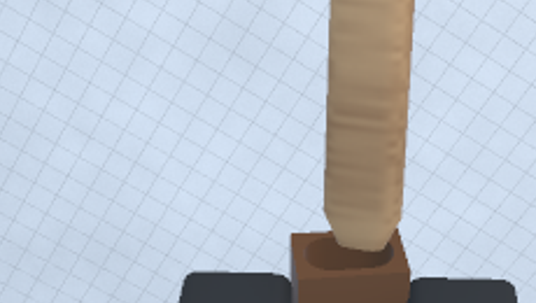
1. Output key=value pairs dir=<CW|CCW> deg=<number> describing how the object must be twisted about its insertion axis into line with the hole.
dir=CCW deg=27

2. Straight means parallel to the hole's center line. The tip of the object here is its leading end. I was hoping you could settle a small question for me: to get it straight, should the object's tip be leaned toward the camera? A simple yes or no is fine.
No

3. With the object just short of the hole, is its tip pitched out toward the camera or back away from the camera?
Out toward the camera

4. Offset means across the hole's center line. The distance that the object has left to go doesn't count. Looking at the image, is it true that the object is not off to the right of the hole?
No

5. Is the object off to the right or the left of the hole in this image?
The right

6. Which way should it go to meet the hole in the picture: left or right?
Left
